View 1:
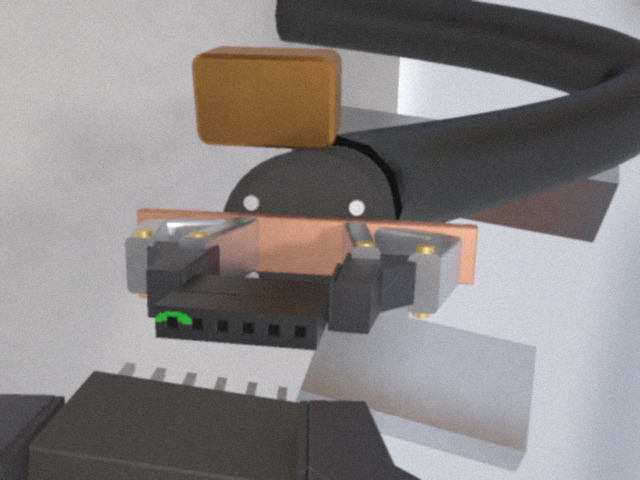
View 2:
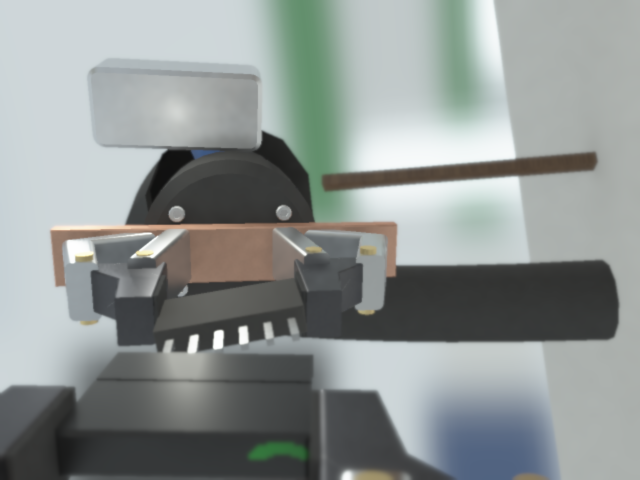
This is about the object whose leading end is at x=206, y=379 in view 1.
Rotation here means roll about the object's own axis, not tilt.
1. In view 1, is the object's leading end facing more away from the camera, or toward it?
Away
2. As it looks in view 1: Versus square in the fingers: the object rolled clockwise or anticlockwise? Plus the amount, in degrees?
8° clockwise
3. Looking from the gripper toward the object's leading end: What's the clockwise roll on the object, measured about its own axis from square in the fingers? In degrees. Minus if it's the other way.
8
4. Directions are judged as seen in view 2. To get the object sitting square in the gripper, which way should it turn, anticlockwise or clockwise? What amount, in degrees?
8° clockwise
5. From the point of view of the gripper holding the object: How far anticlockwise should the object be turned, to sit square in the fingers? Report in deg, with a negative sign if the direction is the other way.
8
